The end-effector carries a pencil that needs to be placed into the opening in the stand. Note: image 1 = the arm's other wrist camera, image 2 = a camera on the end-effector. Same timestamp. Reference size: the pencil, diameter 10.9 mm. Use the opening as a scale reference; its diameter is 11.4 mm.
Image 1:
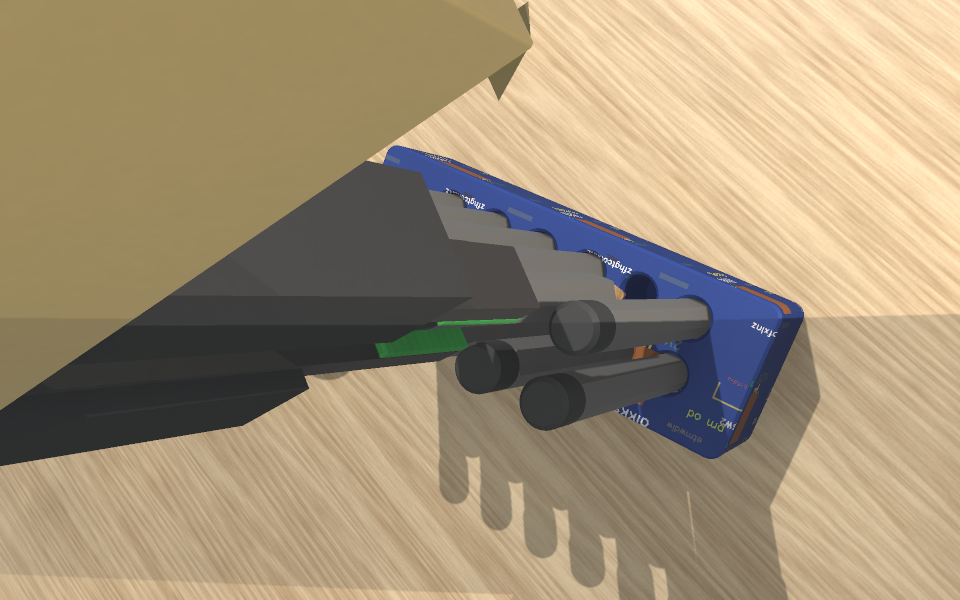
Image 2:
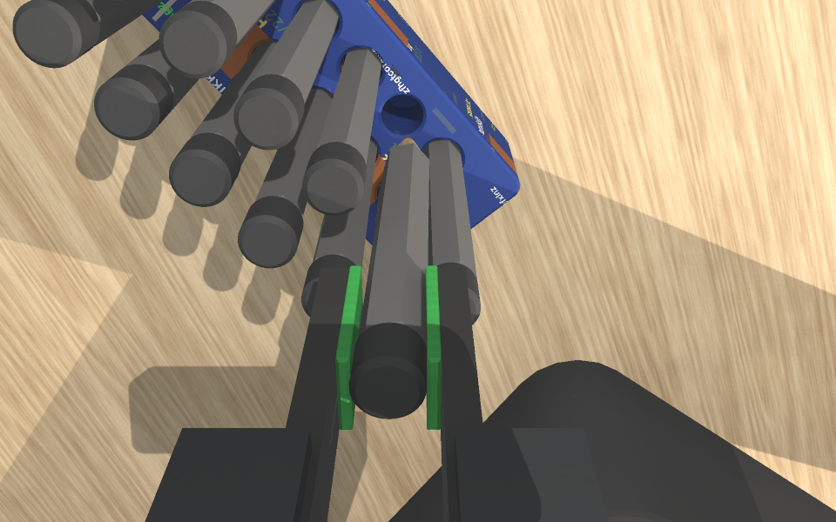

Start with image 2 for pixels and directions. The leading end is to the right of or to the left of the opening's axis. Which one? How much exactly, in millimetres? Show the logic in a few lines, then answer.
Leading end at (408, 138), opening at (402, 116)
Gap along the axis ≈ 15.3 mm
Pushed straight in, it lands at (409, 119)
Its miss has a component of 7.0 px right
Scale that way ≈ 3.71 px/mm
Offset = 7.0 / 3.71 = 1.9 mm
Final answer: right, 1.9 mm
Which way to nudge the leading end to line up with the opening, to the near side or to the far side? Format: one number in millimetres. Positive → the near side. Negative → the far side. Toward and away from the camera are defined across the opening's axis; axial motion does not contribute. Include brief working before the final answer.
Image 2: leading end at (408, 138), opening at (402, 116)
Image 1: leading end at (624, 294), opening at (636, 294)
Let g be the gap along the axis, d the offset away from image 2's camera, and s the offset to the right in image 2
s ≈ 1.9 mm
In image 2 it looks 5.4 mm out along the axis: 0.31 g + 0.95 d - 0.01 s = 5.4
In image 1 it looks 3.1 mm out along the axis: 0.33 g - 0.37 d - 0.87 s = 3.1
Solving: g = 15.2 mm, d = 0.7 mm
Final answer: +0.7
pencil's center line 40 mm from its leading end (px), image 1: (559, 295)
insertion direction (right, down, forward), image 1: [0.48, -0.01, 0.88]
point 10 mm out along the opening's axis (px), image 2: (401, 128)
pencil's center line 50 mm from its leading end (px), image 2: (401, 221)
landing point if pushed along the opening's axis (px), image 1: (643, 294)
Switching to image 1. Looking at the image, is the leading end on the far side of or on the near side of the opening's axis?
near side
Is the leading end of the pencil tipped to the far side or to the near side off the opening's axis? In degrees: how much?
near side, 1°
